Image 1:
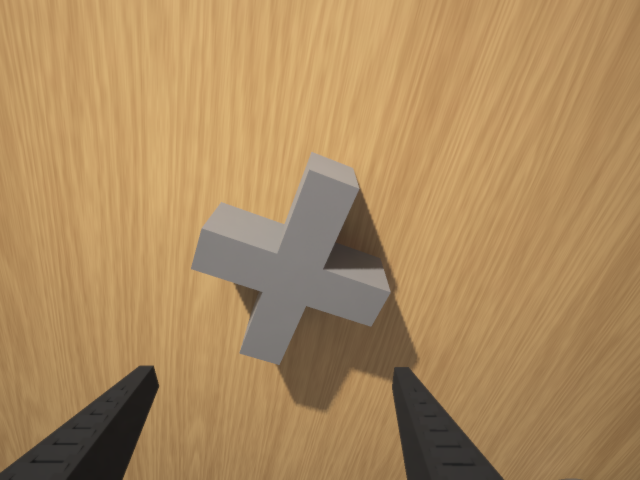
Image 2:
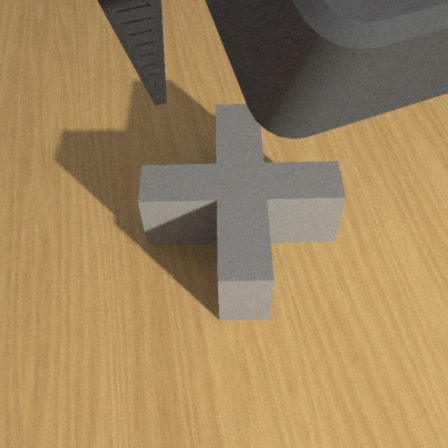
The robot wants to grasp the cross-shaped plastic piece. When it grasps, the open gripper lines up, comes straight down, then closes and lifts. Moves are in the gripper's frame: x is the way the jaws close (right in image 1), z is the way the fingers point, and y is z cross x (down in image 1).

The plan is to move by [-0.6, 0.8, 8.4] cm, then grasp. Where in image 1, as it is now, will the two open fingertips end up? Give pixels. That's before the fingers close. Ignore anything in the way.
[216, 259] and [349, 259]

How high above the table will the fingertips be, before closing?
2.2 cm

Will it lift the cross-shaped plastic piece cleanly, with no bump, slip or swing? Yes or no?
No

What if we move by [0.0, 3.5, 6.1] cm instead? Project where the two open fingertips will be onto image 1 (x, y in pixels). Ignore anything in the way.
[223, 330] and [364, 331]

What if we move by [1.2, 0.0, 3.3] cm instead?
[227, 306] and [410, 307]

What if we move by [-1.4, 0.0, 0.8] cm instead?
[120, 356] and [341, 357]

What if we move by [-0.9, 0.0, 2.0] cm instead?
[154, 329] and [355, 330]

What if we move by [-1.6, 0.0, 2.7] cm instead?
[142, 316] and [333, 317]

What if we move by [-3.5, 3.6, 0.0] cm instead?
[73, 455] and [277, 456]

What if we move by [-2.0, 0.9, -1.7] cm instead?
[55, 455] and [321, 457]
